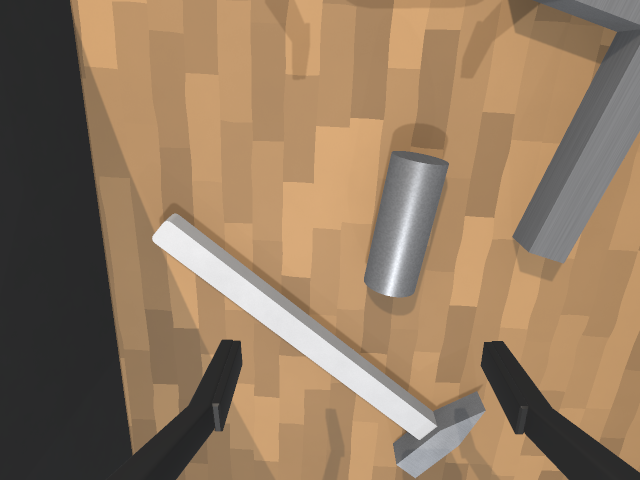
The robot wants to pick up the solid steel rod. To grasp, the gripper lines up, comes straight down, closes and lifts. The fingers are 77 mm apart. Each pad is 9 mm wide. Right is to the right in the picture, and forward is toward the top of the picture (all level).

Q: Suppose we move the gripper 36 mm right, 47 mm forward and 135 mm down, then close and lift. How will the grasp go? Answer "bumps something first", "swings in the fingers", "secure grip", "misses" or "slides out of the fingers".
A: misses

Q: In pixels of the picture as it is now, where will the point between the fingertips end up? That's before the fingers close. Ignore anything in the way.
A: (412, 140)
